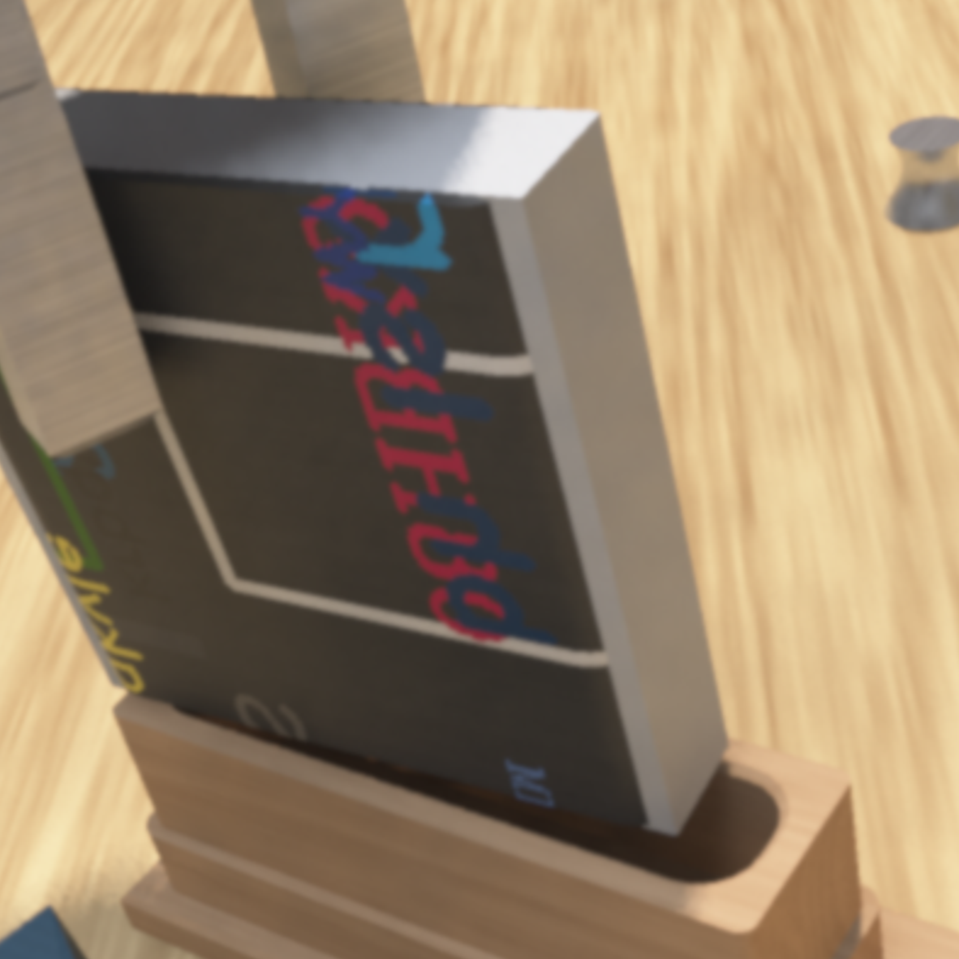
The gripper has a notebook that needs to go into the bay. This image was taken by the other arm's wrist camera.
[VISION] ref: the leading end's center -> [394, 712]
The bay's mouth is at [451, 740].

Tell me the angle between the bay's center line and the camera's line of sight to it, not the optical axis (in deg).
49.5°

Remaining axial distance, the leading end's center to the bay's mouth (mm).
1.4 mm

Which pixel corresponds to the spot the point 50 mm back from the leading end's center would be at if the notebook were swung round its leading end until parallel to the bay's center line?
[293, 376]

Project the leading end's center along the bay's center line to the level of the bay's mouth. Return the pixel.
[397, 720]

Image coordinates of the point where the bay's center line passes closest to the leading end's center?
[449, 732]

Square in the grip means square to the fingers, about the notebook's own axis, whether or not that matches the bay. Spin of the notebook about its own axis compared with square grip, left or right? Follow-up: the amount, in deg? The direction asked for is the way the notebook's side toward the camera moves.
right, 28.9°

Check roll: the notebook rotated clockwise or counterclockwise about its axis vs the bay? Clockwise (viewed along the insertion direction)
counterclockwise

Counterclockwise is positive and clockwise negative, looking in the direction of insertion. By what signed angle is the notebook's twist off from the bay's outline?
+3.5°

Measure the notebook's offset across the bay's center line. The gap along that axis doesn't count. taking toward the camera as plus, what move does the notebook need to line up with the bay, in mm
+6.8 mm

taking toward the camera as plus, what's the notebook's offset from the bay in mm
-6.8 mm

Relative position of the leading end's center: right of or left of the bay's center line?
left

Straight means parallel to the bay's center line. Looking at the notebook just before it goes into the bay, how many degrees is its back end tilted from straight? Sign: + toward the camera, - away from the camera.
+2.5°
